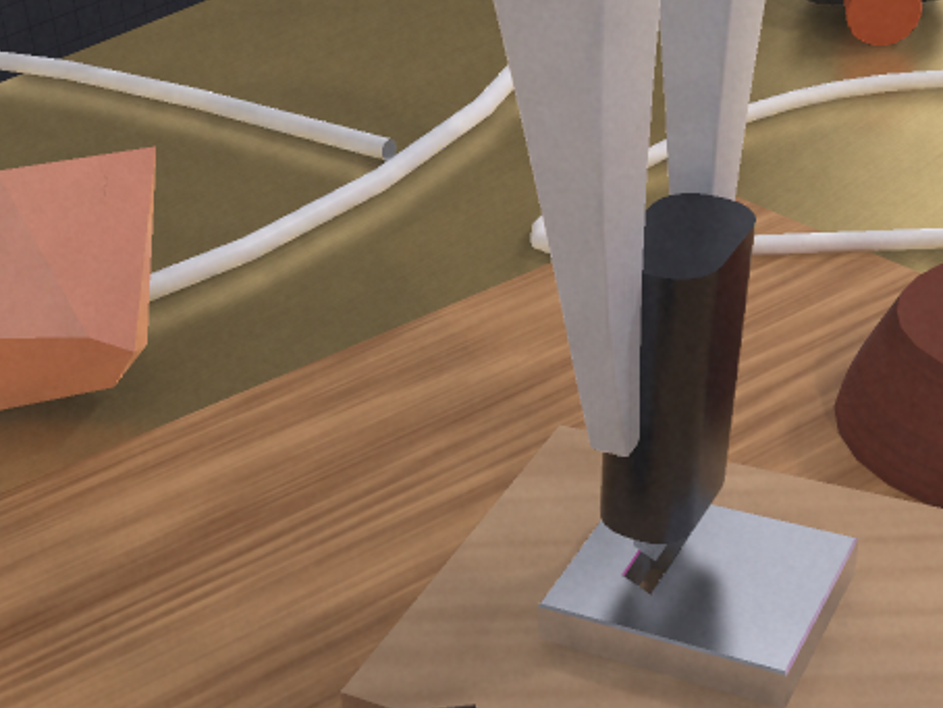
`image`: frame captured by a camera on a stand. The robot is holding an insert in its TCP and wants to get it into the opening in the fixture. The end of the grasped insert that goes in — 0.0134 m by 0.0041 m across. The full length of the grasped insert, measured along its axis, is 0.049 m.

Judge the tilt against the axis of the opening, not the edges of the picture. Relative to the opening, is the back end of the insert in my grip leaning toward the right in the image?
Yes
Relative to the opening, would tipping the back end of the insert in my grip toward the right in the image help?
No
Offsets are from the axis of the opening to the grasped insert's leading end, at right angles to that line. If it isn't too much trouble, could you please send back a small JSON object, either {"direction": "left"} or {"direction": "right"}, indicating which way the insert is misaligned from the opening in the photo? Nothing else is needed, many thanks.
{"direction": "right"}
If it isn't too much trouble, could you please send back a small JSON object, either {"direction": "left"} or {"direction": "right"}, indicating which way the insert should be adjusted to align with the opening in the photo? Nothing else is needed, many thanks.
{"direction": "left"}
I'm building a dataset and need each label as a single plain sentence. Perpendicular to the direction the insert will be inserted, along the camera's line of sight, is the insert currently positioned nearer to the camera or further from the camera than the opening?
It is positioned further from the camera.
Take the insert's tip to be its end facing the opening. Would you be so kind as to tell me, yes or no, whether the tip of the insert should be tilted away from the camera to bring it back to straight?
No
